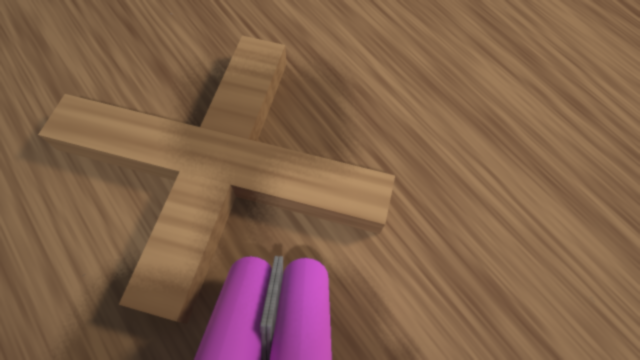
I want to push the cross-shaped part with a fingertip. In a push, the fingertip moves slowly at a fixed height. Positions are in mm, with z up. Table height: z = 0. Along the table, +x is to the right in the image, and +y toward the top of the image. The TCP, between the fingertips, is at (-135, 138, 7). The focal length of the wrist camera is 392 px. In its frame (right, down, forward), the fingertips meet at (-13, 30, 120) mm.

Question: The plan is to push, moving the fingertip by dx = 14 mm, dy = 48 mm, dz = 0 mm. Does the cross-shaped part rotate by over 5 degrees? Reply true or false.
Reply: true

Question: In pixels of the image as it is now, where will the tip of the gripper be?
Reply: (323, 143)

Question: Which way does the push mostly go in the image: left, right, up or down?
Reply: up
